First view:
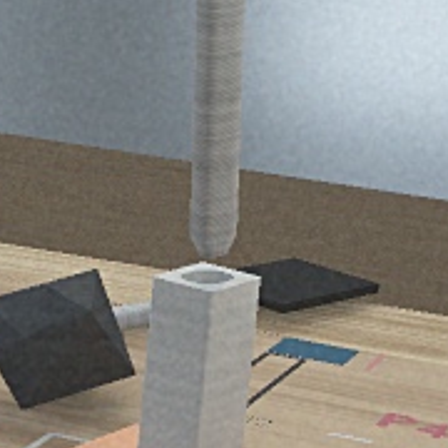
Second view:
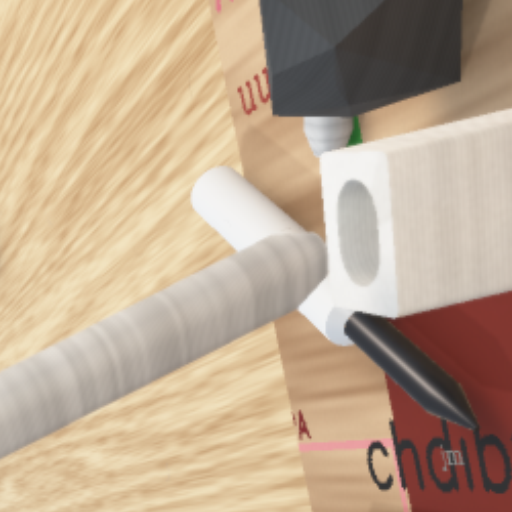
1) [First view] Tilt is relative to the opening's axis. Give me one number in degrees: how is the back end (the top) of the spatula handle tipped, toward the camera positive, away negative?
+13°

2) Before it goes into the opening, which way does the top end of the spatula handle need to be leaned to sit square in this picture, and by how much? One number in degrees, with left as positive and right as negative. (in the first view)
-4°

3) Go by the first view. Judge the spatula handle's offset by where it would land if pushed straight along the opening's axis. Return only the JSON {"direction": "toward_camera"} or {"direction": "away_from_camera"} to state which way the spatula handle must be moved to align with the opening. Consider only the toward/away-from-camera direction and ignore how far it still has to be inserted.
{"direction": "away_from_camera"}

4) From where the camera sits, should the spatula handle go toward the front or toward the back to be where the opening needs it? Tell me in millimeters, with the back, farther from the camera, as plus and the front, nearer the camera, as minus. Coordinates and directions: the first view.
+1.5 mm

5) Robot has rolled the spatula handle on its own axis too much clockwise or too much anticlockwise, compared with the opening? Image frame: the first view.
clockwise

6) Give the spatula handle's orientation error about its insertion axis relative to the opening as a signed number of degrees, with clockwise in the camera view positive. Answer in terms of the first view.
28°

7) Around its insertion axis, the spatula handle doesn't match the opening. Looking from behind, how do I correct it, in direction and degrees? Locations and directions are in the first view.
Counter-clockwise by 28°
